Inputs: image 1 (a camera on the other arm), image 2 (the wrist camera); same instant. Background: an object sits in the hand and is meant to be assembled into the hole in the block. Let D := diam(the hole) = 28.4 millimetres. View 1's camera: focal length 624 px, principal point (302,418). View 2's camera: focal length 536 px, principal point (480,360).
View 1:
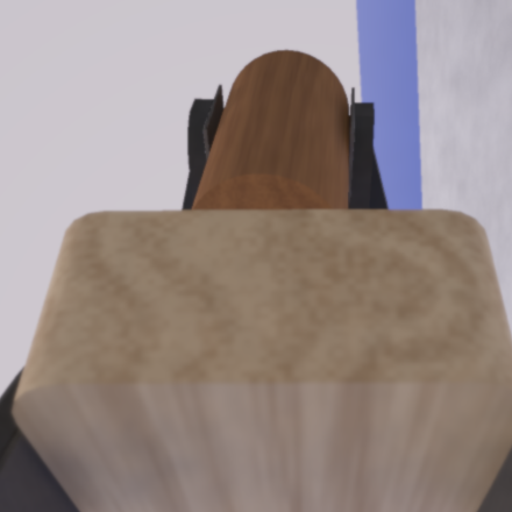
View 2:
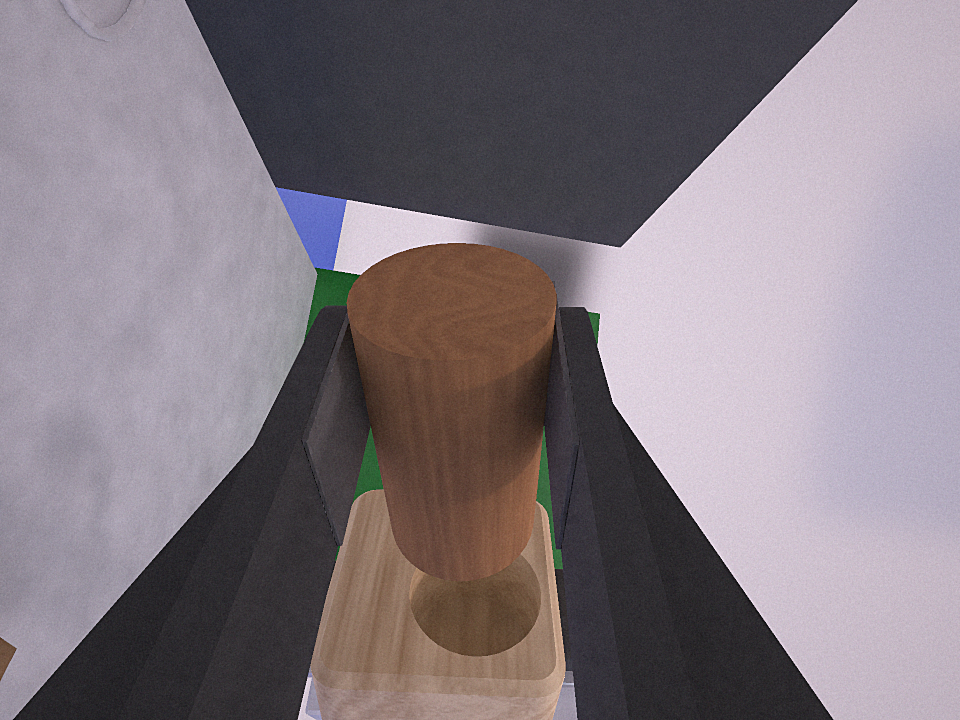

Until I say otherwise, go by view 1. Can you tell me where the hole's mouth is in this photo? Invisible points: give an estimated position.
(237,360)
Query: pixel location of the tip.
(266,249)
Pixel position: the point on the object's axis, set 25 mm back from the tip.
(278,175)
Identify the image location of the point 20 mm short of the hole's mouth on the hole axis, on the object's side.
(243,267)
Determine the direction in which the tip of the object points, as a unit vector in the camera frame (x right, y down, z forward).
[-0.06, 0.76, -0.65]
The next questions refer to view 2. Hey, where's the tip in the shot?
(462,512)
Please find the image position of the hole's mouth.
(475,590)
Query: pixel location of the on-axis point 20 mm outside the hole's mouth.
(481,528)
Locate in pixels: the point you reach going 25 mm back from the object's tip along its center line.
(458,424)
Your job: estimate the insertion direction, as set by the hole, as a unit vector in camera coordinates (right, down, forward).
[-0.06, 0.84, 0.55]
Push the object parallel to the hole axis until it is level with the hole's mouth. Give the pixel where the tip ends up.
(458,586)
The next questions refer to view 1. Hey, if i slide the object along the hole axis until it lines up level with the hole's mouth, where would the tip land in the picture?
(261,357)
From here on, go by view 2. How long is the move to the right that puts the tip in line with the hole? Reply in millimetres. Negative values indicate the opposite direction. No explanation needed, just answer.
4
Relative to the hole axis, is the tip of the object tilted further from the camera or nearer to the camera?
Further
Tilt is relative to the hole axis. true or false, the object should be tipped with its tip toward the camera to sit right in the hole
true
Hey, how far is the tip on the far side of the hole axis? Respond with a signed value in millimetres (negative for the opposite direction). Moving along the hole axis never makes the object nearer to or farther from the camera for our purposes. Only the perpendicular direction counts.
1
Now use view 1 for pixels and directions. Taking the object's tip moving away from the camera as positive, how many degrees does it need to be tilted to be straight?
7°
